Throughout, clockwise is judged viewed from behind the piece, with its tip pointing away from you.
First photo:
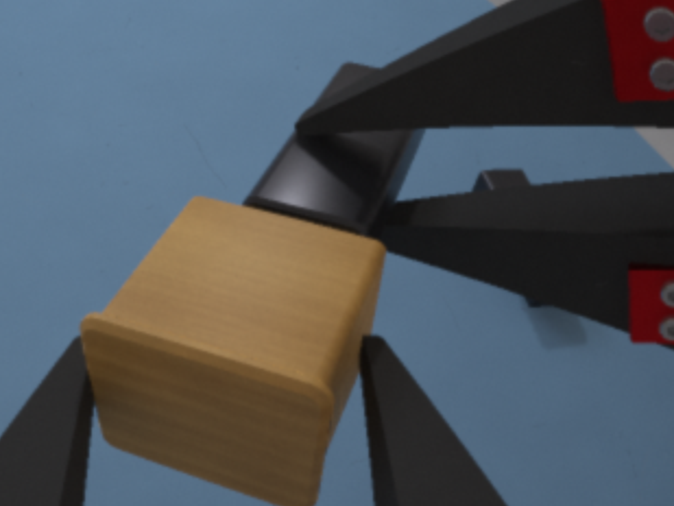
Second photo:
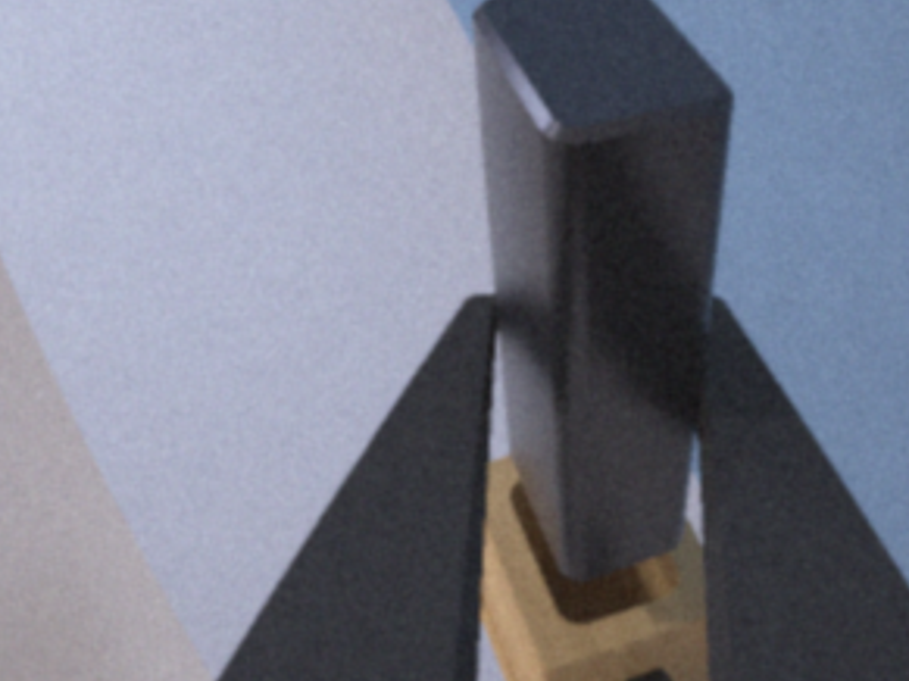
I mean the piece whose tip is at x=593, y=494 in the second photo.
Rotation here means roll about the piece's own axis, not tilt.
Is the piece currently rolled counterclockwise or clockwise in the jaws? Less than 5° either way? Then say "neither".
counterclockwise
